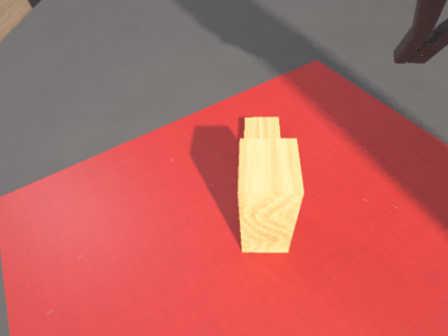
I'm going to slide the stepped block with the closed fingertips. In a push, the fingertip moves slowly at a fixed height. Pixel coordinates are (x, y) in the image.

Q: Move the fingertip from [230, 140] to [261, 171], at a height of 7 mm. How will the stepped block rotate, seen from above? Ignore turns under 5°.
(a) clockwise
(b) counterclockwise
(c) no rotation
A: a
